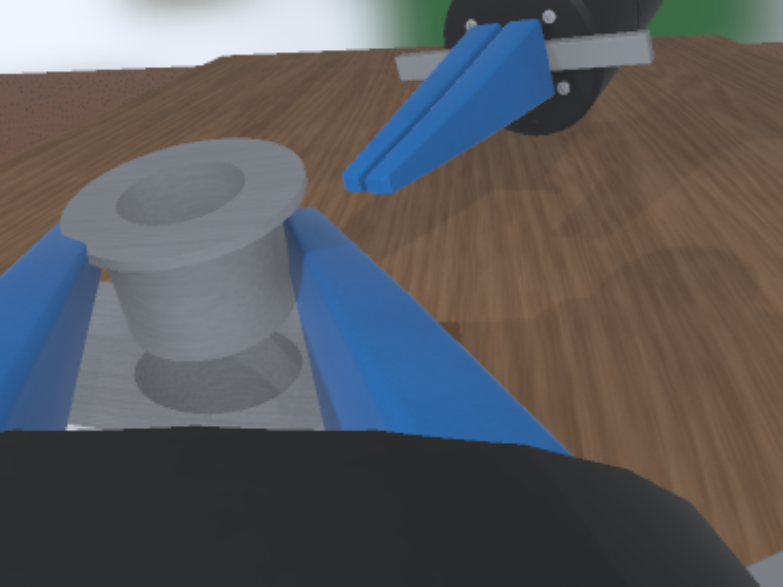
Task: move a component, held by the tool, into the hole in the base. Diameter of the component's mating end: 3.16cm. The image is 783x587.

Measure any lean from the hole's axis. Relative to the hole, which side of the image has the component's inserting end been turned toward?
Right
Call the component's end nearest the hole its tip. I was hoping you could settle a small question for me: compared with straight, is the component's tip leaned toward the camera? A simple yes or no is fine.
No
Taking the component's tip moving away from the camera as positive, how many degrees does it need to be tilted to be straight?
-7°
